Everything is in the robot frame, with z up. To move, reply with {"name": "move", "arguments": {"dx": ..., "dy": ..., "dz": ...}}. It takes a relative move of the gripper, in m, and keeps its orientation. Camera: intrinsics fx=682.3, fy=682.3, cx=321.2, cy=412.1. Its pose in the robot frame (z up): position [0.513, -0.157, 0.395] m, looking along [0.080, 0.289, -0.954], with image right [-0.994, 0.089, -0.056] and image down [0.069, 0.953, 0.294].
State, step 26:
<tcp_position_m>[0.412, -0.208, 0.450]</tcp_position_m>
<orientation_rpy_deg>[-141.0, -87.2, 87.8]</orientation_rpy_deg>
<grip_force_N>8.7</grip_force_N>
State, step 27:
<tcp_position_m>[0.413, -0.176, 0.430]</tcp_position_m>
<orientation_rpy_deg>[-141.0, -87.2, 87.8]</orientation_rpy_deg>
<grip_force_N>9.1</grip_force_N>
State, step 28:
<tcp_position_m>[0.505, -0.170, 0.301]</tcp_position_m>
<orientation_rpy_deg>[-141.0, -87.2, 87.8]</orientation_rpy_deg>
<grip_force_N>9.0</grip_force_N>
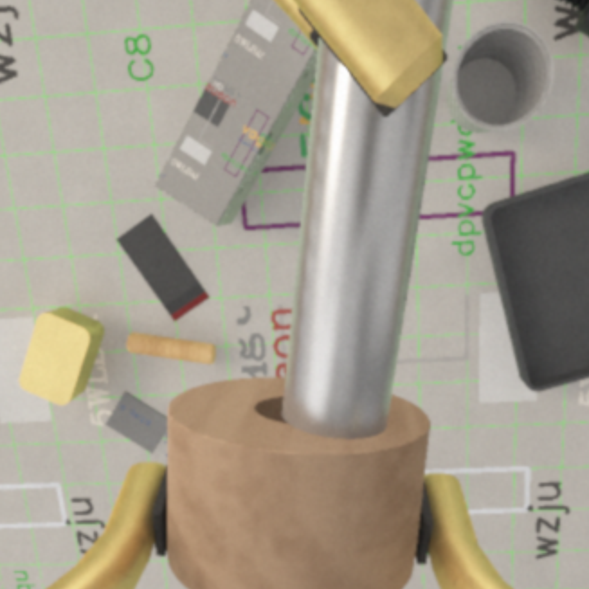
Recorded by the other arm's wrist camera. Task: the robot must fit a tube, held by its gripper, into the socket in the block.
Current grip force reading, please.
9.0 N

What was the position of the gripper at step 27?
[0.413, -0.176, 0.430]
